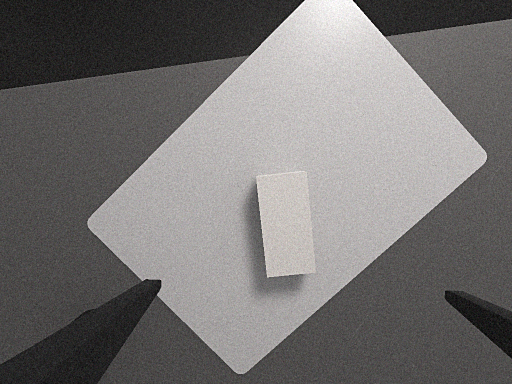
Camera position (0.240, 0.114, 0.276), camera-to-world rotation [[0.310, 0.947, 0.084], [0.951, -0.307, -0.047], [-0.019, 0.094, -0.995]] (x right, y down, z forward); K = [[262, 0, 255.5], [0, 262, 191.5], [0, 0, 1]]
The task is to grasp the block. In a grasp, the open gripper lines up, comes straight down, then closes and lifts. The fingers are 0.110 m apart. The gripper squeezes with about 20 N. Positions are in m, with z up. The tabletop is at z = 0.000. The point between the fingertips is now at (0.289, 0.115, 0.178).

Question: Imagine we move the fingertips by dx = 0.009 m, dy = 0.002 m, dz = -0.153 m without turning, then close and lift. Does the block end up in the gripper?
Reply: Yes.
